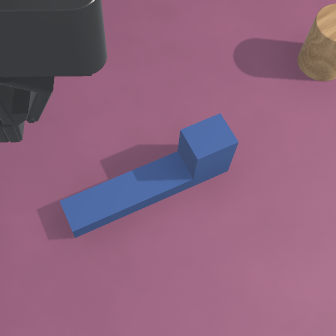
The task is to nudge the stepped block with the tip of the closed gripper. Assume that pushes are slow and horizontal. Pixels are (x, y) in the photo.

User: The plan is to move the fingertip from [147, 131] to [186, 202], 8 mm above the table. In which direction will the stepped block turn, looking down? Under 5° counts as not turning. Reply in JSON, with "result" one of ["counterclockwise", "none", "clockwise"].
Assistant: {"result": "clockwise"}
